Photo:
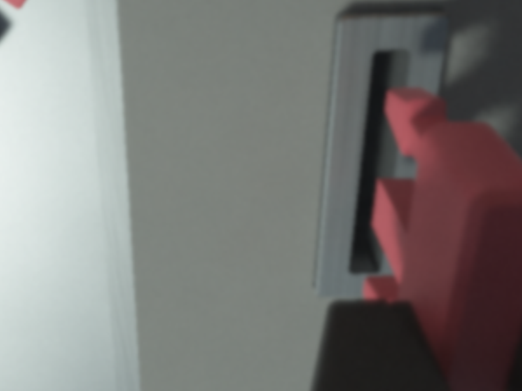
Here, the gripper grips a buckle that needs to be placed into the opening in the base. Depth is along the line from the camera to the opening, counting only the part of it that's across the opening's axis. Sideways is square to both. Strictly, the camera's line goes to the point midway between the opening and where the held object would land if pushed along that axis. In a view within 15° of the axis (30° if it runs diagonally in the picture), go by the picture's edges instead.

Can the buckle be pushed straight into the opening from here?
Yes. It's lined up and straight, so slide it straight in.
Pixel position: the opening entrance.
[376, 171]
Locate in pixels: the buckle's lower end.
[391, 199]
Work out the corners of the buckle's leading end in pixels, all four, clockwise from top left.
[388, 88], [425, 87], [393, 295], [362, 295]
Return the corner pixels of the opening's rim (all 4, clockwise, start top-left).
[372, 49], [411, 48], [380, 273], [347, 274]
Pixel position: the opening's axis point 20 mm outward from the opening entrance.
[418, 252]
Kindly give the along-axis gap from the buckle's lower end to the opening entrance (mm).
7.8 mm
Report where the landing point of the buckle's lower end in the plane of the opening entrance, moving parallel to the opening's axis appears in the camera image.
[376, 171]
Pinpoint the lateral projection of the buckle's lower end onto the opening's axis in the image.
[391, 199]
